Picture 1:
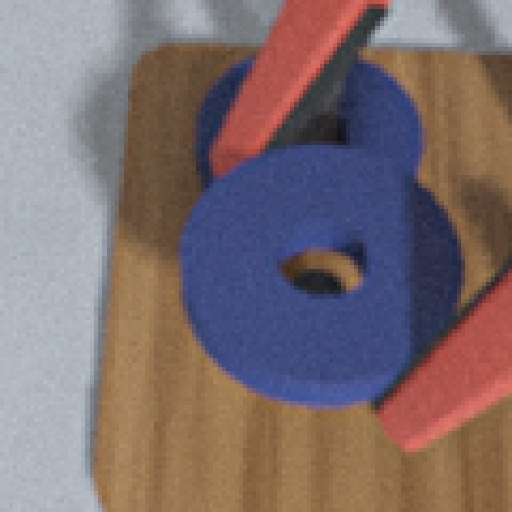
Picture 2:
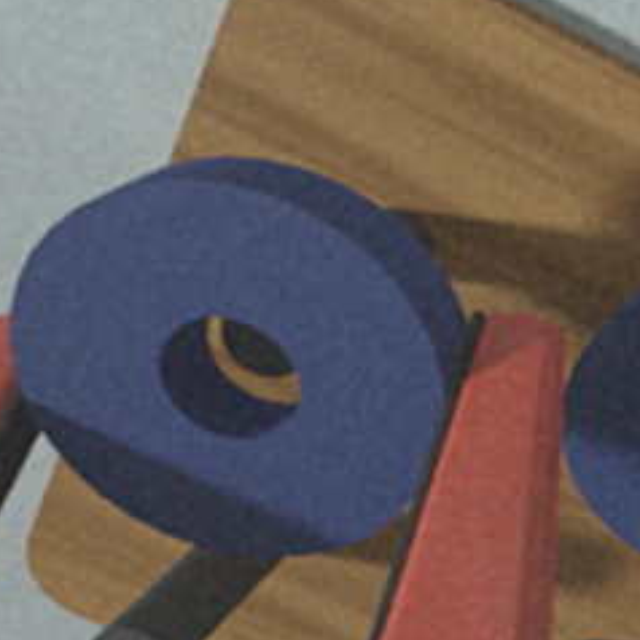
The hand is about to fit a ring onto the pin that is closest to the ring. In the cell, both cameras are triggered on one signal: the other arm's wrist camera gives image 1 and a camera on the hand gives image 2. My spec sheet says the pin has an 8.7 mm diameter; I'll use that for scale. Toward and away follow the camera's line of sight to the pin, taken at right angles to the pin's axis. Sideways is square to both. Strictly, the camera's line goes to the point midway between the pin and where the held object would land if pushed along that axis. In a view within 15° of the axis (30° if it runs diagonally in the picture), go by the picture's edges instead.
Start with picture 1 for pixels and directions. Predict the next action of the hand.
It's lined up and straight, so slide it straight on.
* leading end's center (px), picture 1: (318, 286)
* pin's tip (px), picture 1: (317, 293)
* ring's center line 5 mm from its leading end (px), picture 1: (321, 267)
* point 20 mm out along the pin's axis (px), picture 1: (330, 211)
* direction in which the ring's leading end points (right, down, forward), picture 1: [0.00, 0.48, 0.88]
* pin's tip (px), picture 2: (264, 339)
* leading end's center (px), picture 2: (274, 345)
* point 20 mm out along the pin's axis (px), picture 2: (123, 442)
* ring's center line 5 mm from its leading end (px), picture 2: (244, 368)
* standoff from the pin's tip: 0.2 mm
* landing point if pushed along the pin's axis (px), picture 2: (276, 344)
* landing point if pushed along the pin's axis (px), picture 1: (317, 286)
